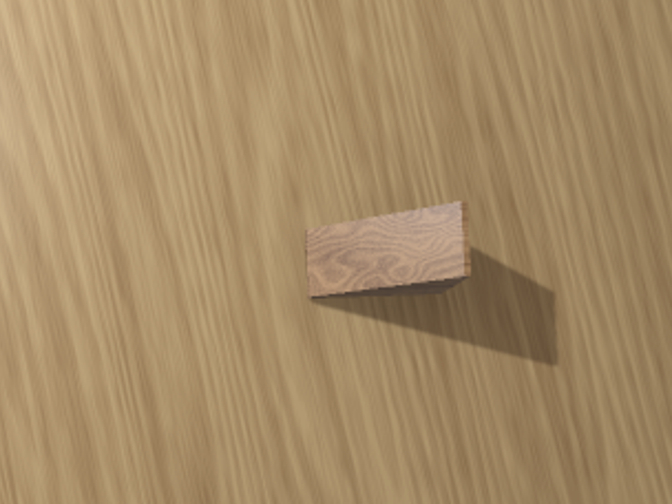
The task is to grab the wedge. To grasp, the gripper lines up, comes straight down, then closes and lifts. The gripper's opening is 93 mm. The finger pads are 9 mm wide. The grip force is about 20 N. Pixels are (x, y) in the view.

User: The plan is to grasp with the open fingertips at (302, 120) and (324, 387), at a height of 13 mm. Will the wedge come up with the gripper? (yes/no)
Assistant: no
